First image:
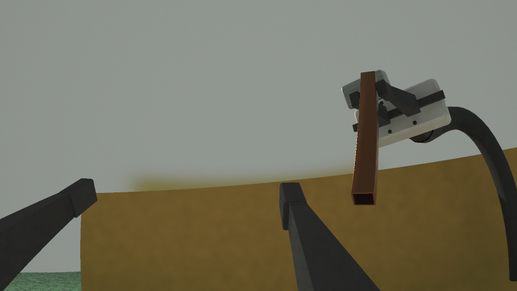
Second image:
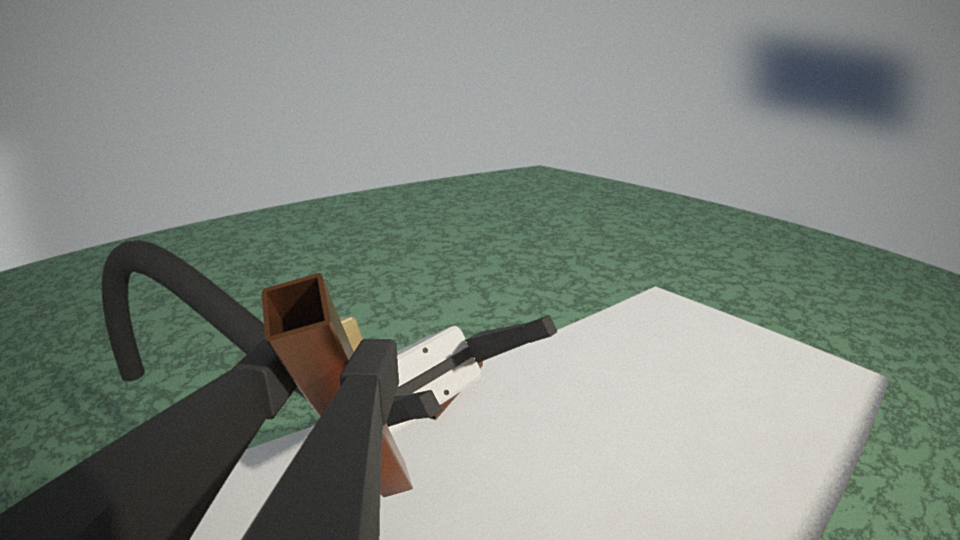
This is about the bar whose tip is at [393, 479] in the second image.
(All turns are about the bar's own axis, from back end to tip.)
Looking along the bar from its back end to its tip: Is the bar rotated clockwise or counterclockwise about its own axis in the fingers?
counterclockwise

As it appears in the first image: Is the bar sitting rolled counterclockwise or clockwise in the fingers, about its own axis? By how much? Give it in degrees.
clockwise, 20°

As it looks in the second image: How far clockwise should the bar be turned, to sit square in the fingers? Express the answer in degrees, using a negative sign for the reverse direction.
20
